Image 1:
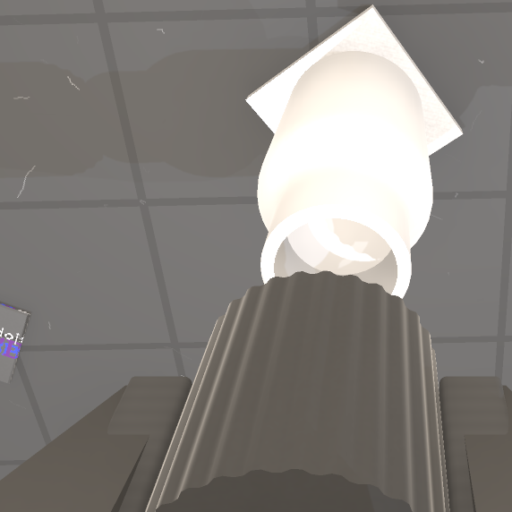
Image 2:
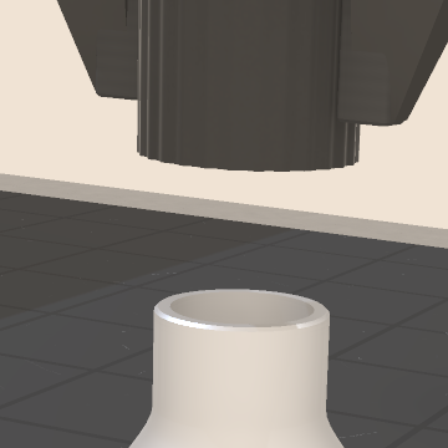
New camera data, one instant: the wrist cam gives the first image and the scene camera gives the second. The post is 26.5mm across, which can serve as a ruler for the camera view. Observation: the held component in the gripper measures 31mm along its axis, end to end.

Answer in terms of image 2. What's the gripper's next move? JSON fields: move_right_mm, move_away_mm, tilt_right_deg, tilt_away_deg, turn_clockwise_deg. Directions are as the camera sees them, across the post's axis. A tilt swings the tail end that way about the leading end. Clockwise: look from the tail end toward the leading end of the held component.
{"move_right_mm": -0.3, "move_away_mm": 0.0, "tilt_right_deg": 0, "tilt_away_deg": 0, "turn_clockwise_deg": 0}
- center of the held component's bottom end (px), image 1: (322, 365)
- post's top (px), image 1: (335, 271)
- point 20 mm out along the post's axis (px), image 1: (325, 349)
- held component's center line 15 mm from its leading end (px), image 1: (311, 449)
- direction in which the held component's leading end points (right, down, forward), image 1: [0.00, -0.45, 0.89]
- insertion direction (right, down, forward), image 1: [0.00, -0.46, 0.89]
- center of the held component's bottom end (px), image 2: (249, 155)
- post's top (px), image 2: (242, 307)
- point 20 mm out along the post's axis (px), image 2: (246, 176)
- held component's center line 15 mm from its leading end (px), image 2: (251, 53)
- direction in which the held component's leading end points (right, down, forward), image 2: [-0.06, 0.97, 0.24]
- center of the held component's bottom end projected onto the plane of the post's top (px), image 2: (244, 307)
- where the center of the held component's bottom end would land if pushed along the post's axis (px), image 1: (334, 272)
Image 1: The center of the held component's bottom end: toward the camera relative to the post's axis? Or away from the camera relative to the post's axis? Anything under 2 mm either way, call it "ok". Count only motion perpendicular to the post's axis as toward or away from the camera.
ok
